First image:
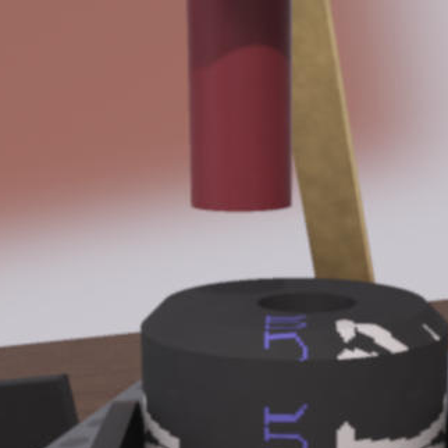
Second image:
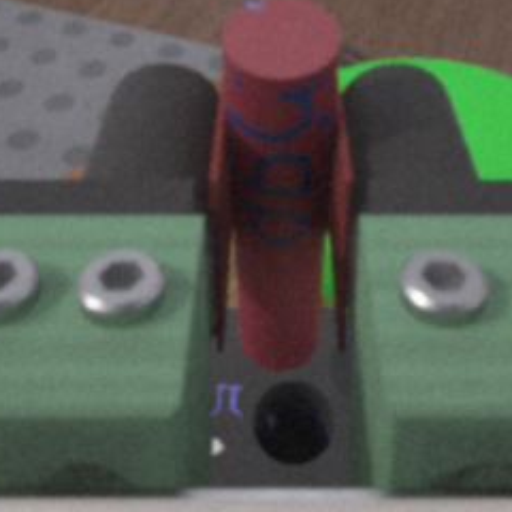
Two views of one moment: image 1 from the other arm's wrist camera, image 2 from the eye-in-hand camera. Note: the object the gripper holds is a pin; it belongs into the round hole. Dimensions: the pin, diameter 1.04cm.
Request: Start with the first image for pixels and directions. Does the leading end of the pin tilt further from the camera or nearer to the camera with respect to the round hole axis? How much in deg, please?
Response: 0°
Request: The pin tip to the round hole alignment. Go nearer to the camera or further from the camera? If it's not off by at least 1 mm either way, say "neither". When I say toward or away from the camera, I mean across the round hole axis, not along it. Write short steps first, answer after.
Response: The first image: leading end at (241, 205), round hole at (306, 302)
The second image: leading end at (279, 331), round hole at (293, 421)
Let g be the gap along the axis, d the offset away from the first image's camera, and s the offset to the right in the first image
s ≈ -6.8 mm
In the first image it looks 9.9 mm out along the axis: 0.98 g + 0.2 d + 0.01 s = 9.9
In the second image it looks -2.1 mm across the axis (right is positive): 1.0 d + 0.01 s = -2.1
Solving: g = 10.6 mm, d = -2.0 mm
Answer: Further
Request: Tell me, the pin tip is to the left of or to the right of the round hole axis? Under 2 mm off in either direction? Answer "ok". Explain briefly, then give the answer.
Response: Leading end at (241, 205), round hole at (306, 302)
Gap along the axis ≈ 10.6 mm
Pushed straight in, it lands at (242, 306)
Its miss has a component of 64.1 px to the left
Scale that way ≈ 9.42 px/mm
Offset = 64.1 / 9.42 = 6.8 mm
Answer: Left
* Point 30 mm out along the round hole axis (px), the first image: (307, 8)
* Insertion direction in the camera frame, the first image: [0.00, 0.96, 0.27]
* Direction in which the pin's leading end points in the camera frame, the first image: [0.00, 0.96, 0.27]
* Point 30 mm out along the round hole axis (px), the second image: (297, 303)
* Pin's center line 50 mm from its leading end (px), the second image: (280, 54)
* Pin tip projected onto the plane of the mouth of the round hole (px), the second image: (279, 369)
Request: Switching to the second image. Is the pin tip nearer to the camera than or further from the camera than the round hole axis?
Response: Further
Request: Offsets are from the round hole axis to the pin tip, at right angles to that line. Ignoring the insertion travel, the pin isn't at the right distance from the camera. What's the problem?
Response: It's too far from the camera.
